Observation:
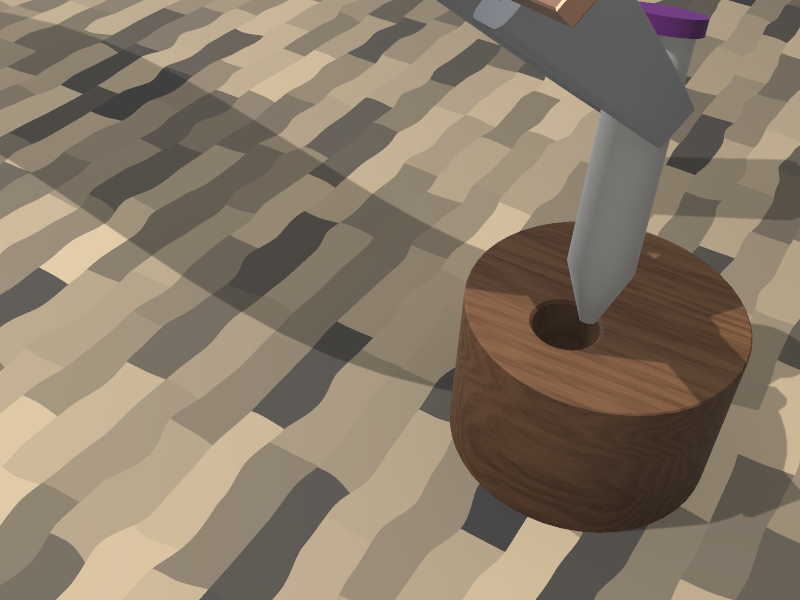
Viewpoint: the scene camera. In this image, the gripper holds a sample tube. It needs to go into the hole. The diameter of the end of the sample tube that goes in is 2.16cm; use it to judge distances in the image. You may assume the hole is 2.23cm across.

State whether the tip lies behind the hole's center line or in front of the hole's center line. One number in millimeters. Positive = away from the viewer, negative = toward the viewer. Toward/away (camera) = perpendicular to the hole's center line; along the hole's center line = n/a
+3.0
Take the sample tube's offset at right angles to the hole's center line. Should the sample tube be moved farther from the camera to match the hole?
No
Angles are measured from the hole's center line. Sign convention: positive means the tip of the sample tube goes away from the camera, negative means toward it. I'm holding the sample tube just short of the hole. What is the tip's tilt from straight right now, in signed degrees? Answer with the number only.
-17
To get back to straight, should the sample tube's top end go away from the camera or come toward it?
Toward
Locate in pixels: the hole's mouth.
(566, 324)
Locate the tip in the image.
(587, 320)
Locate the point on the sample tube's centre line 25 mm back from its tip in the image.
(604, 249)
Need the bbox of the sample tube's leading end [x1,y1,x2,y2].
[579, 316, 595, 324]
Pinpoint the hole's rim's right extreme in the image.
(600, 331)
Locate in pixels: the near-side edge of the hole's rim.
(560, 346)
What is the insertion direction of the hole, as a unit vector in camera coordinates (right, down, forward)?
[-0.05, 0.74, 0.67]
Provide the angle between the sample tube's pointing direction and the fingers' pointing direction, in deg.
56 degrees
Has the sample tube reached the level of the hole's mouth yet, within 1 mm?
Yes
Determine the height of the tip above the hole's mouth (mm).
1.0 mm
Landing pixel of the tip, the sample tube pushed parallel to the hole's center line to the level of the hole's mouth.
(587, 322)
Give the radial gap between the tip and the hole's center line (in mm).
7.0 mm
